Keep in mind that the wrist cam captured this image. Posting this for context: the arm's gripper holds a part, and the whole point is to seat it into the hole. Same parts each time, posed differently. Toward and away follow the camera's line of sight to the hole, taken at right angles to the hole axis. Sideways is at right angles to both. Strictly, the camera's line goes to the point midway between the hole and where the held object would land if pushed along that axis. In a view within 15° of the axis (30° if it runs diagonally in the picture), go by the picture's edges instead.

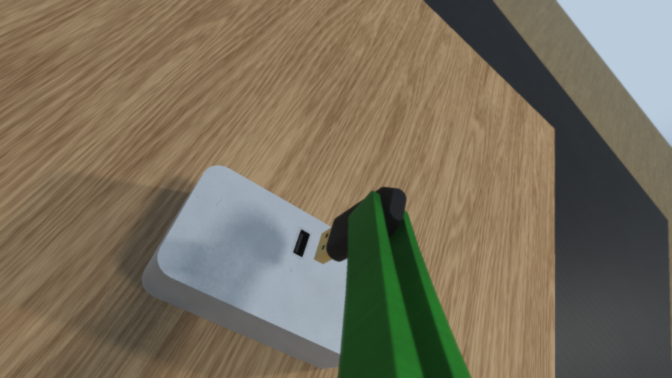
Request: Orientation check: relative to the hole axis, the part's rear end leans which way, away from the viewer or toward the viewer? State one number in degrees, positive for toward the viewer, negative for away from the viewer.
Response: 0
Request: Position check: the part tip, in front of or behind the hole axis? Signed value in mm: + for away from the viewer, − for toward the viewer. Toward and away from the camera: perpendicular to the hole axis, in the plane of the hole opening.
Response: -9
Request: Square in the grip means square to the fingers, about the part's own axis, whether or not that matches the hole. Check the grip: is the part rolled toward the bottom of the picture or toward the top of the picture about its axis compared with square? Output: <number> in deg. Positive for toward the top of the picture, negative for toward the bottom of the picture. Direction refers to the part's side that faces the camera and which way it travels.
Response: 0
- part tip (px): [322, 248]
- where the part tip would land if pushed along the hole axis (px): [294, 265]
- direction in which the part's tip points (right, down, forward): [-0.54, 0.40, 0.74]

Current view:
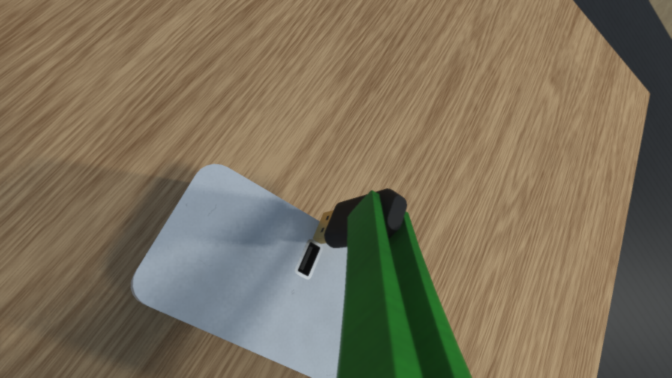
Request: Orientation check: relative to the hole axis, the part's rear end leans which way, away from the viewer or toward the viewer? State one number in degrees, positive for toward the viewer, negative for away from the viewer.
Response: -4
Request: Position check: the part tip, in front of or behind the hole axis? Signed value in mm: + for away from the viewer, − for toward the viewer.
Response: 9
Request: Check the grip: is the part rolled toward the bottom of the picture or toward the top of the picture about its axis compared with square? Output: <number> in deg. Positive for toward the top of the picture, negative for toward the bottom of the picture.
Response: 0
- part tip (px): [322, 228]
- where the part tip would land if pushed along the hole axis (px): [321, 228]
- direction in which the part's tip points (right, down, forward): [-0.53, 0.17, 0.83]

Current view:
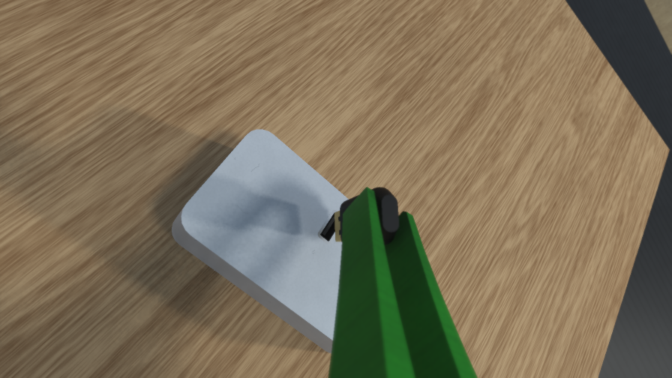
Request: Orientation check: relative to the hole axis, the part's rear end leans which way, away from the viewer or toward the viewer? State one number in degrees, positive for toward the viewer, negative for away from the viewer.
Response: 9
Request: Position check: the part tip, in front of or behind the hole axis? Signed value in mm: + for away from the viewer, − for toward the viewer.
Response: -1
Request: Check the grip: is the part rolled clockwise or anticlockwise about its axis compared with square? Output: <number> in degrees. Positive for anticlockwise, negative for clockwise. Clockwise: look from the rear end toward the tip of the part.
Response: 28
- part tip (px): [340, 227]
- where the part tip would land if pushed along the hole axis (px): [329, 230]
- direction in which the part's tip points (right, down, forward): [-0.32, 0.16, 0.93]

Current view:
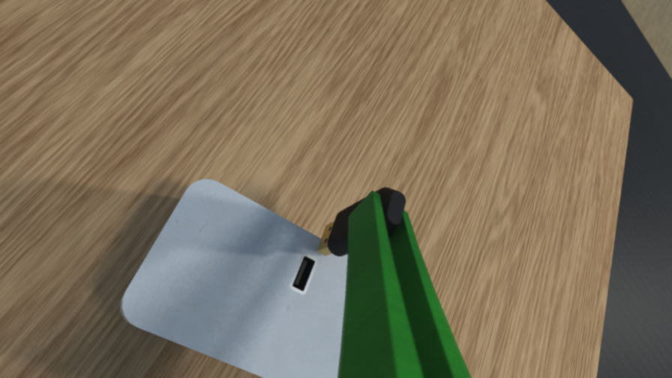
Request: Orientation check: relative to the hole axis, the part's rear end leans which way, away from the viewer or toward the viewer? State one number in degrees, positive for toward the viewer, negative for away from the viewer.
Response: -3
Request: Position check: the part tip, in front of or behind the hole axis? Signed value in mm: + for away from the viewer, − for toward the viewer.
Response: 12
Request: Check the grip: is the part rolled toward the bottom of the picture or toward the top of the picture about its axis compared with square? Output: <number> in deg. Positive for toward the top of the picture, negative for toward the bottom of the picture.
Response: 0
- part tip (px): [325, 240]
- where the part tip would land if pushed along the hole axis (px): [325, 240]
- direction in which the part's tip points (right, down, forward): [-0.49, 0.31, 0.81]

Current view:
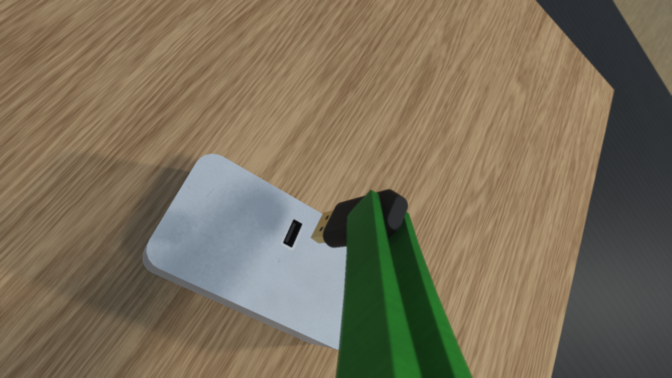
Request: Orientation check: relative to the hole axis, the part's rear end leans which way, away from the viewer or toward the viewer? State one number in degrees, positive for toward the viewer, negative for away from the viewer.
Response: -4
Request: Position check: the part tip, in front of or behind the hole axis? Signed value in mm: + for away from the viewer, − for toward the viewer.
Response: 0
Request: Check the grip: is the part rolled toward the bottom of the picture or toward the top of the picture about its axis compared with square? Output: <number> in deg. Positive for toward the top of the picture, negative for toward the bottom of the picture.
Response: 4
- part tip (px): [320, 228]
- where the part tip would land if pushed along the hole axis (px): [294, 237]
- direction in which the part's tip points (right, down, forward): [-0.55, 0.17, 0.82]

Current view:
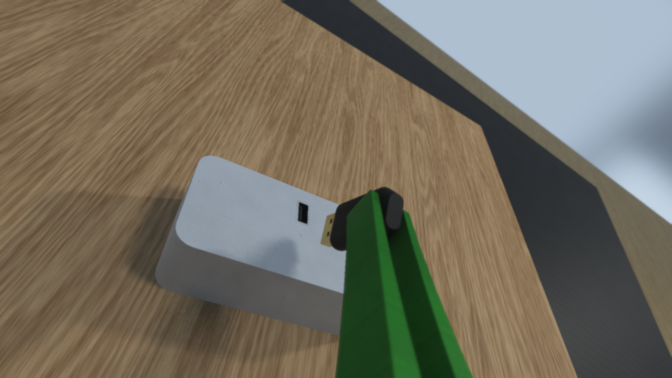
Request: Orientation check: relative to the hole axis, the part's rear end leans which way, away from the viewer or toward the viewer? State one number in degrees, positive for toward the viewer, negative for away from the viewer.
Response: 27
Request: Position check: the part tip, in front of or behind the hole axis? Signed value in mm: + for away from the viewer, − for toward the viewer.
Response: -22
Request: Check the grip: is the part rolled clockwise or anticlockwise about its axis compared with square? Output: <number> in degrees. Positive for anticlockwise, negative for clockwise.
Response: 10
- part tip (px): [328, 231]
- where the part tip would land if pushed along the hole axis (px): [306, 257]
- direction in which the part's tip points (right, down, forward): [-0.46, 0.21, 0.86]
